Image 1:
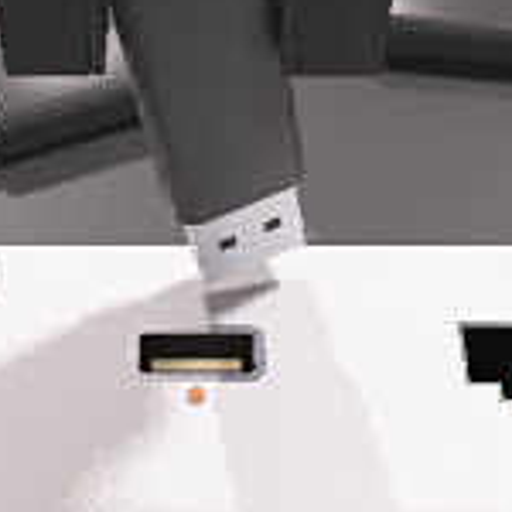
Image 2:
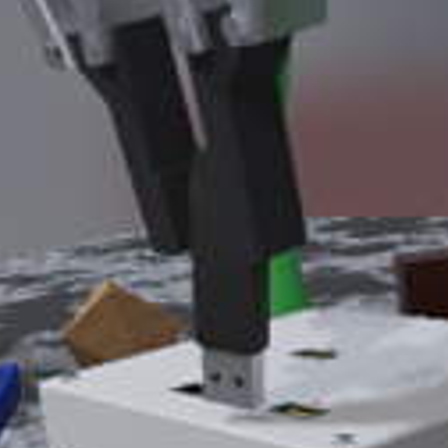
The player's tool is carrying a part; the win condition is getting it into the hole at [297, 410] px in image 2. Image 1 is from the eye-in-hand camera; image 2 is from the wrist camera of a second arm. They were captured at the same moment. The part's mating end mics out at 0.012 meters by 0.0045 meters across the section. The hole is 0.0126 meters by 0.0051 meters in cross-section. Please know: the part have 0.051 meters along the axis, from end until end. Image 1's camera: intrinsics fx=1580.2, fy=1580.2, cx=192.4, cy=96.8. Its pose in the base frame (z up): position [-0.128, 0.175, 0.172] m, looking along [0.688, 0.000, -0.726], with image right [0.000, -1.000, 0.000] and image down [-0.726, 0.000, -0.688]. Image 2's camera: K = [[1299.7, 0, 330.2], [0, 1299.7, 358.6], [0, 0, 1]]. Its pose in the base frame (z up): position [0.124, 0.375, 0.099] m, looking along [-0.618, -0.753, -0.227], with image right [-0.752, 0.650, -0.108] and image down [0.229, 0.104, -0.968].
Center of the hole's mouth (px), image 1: [196, 353]
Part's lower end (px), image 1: [249, 251]
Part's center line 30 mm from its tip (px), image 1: [207, 65]
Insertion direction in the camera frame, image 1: [0.00, 0.69, 0.73]
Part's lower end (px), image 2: [233, 403]
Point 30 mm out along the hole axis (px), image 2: [279, 264]
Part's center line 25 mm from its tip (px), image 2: [231, 282]
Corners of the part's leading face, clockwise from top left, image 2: [202, 401], [214, 394], [265, 404], [253, 412]
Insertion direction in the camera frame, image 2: [0.11, 0.97, 0.23]
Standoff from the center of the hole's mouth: 3.7 mm
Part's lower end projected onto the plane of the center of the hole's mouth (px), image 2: [236, 420]
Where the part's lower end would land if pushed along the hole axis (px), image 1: [248, 271]
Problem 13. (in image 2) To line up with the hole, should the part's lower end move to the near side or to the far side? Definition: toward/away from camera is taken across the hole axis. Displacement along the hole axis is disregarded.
Far side
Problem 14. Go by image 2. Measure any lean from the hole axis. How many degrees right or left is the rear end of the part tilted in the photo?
6° right.
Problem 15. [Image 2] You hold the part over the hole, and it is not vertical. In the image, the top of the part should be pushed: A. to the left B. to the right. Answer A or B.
A
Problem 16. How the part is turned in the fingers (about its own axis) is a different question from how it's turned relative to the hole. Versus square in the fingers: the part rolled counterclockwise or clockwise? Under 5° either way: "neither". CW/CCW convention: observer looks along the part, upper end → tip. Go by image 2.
Counterclockwise
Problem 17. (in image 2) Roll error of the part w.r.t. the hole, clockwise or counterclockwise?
Counterclockwise
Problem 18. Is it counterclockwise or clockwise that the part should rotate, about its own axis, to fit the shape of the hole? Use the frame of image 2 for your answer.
Clockwise
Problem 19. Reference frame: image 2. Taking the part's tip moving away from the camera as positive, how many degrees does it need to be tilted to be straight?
-7°
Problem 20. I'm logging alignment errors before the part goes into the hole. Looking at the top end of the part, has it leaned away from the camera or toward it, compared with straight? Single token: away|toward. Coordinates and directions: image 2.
toward
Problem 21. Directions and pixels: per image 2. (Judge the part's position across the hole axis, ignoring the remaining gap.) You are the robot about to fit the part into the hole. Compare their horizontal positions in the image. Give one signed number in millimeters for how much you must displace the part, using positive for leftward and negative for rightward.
-12.4 mm
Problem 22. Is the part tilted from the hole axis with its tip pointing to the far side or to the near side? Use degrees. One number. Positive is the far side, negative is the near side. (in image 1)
1
